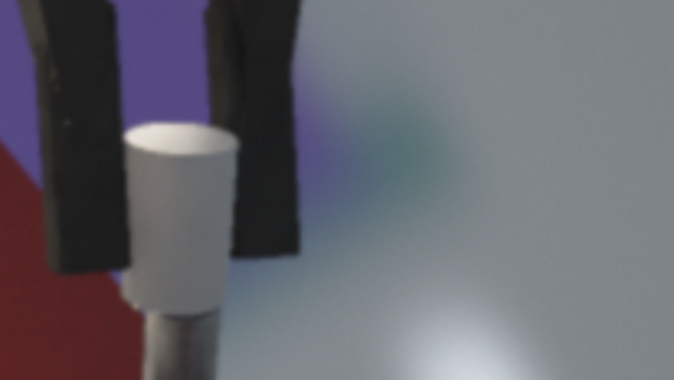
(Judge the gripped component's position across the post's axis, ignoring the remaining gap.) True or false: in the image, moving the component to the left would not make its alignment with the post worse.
False
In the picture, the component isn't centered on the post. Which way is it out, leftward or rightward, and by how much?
Leftward, 2 mm
